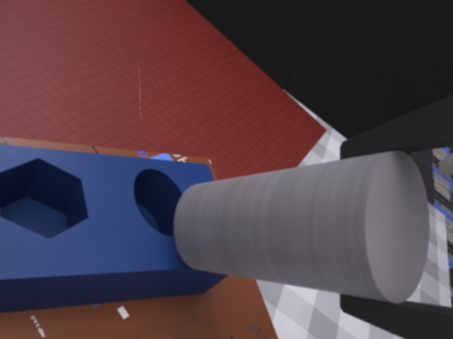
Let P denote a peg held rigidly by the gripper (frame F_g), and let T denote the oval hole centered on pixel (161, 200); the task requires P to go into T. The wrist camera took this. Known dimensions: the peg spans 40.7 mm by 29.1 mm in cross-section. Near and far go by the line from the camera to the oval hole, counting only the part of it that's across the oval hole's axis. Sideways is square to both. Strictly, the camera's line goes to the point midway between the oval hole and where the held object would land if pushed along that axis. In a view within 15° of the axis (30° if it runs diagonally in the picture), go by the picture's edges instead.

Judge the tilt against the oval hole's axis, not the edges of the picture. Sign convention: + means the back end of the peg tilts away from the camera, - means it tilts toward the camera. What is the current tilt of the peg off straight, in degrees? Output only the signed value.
-21
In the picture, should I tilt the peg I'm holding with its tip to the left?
No
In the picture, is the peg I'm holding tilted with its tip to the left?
Yes
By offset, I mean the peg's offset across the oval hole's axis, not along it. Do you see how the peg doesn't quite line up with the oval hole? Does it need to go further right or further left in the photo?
It needs to go further left.
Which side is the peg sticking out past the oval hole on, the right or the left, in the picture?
right
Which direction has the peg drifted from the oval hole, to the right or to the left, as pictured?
It has drifted to the right.
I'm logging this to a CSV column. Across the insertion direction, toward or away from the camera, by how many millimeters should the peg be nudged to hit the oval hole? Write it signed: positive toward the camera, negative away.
-7.3
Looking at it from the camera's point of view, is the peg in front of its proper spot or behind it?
front
